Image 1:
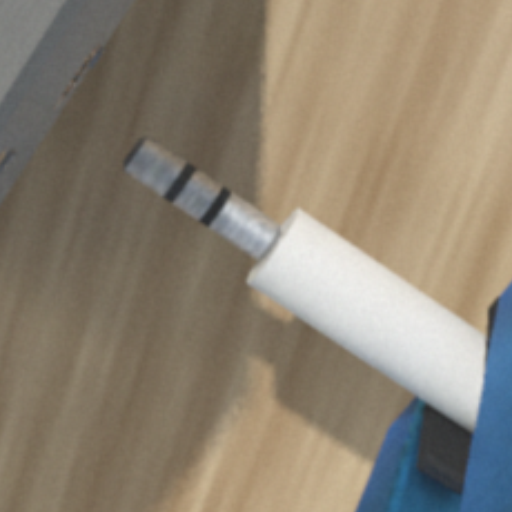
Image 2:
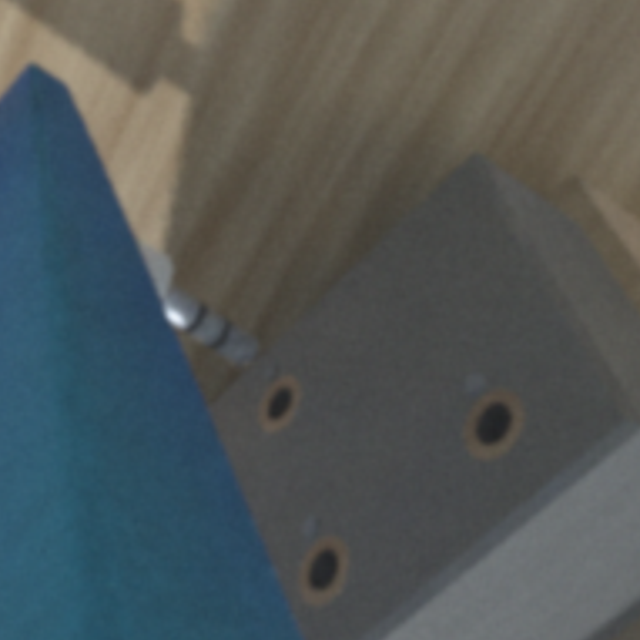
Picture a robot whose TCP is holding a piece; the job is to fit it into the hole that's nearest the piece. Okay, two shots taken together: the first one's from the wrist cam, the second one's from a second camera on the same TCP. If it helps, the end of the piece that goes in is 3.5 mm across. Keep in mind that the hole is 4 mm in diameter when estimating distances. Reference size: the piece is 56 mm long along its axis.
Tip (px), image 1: [131, 150]
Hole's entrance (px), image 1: [77, 76]
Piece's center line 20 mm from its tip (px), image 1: [331, 285]
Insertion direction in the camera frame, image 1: [-0.81, -0.55, -0.20]
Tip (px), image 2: [250, 353]
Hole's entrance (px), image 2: [280, 403]
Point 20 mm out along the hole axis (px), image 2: [134, 313]
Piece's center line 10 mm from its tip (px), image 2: [178, 306]
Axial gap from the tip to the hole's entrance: 6.8 mm
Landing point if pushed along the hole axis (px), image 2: [298, 383]
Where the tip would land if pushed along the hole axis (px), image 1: [59, 103]

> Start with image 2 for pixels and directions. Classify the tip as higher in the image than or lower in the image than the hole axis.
Higher

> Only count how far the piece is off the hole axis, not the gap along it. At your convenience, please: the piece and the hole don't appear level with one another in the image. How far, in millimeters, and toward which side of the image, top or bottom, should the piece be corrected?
Toward the bottom, 2.8 mm

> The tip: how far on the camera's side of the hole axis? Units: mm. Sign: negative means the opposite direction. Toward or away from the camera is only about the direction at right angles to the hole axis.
1.2

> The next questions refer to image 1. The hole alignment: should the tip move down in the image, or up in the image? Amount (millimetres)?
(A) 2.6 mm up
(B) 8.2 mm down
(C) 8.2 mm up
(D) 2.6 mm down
A

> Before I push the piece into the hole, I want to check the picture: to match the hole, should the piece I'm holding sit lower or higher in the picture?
higher
